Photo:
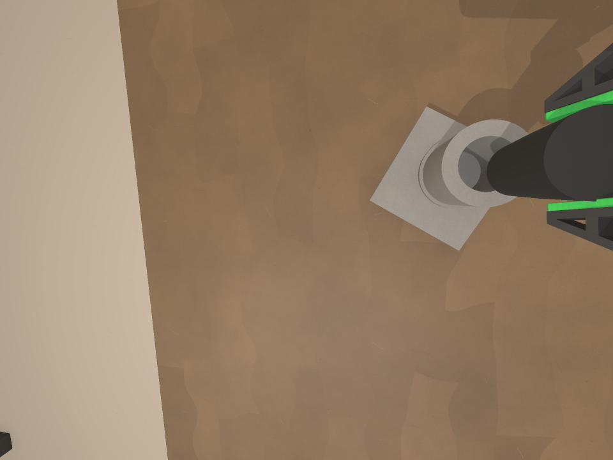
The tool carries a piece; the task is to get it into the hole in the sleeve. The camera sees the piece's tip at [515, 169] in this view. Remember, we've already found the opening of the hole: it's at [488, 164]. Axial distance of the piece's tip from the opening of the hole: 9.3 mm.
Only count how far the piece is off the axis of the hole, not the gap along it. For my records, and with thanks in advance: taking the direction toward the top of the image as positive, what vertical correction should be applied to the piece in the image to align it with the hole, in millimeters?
+5.0 mm

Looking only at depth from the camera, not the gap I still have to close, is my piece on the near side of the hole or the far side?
It's on the far side.

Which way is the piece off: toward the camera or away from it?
Away from the camera, 5.4 mm.

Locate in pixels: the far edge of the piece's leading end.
[545, 163]

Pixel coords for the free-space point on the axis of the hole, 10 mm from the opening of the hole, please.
[499, 161]

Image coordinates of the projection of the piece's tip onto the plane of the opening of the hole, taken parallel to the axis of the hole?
[503, 172]
